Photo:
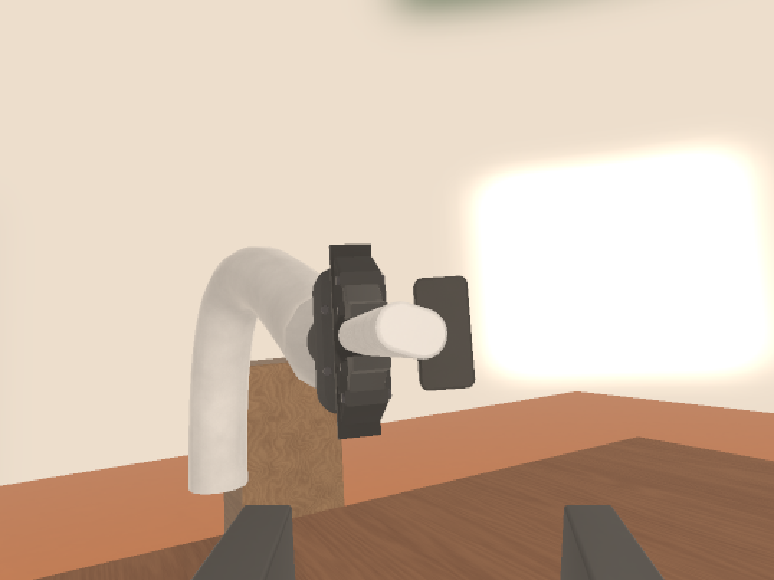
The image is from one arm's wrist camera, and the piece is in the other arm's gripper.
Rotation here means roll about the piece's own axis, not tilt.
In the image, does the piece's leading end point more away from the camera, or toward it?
Toward
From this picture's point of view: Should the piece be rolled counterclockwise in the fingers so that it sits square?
Yes
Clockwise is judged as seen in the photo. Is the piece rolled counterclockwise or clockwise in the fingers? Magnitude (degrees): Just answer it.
Clockwise, 21°
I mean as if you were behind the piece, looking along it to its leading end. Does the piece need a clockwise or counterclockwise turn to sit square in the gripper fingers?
Clockwise
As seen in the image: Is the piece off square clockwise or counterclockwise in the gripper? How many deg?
Clockwise, 21°
